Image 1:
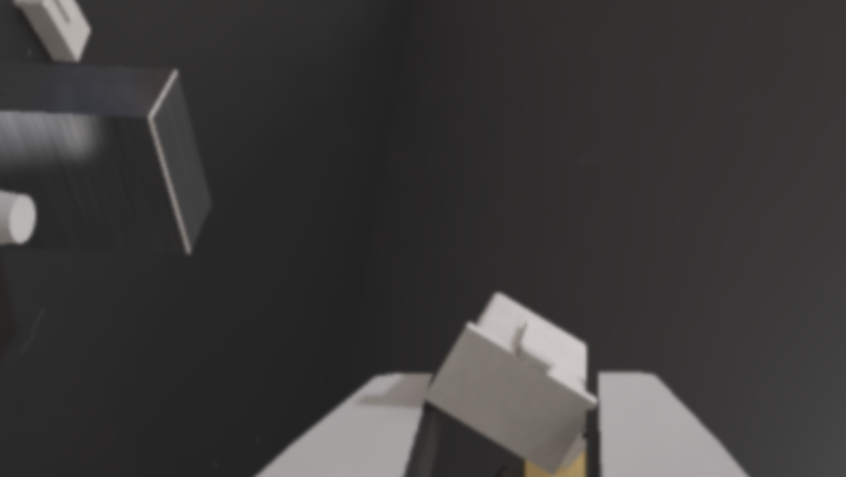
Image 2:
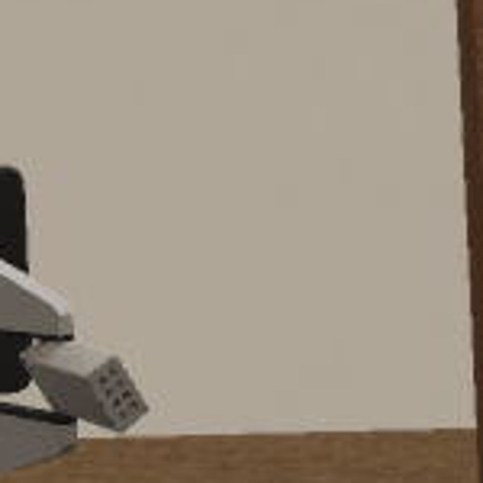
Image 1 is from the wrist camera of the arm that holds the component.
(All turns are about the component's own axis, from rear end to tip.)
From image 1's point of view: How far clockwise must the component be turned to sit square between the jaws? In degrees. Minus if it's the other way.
-31
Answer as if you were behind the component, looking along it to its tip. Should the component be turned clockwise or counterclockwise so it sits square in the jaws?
Counterclockwise
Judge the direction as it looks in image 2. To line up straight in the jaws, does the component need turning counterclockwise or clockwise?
Clockwise
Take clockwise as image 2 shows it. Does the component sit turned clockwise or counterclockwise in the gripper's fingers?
Counterclockwise
